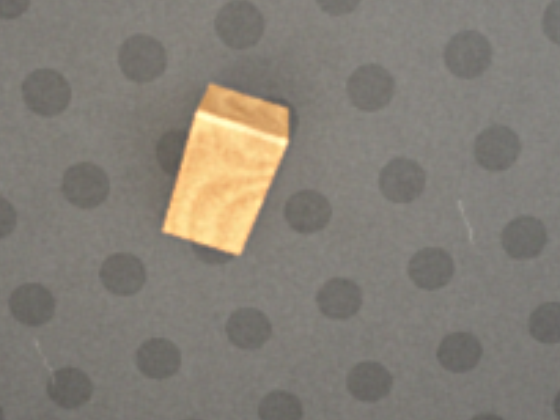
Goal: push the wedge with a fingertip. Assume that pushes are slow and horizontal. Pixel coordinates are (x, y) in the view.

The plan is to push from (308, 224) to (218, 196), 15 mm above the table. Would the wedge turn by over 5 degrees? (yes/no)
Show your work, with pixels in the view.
In the view, it goes mostly left.
The center of mass is at (229, 160).
The push's line passes below the center of mass.
Pushing left, below the center of mass, turns it clockwise.
Answer: yes
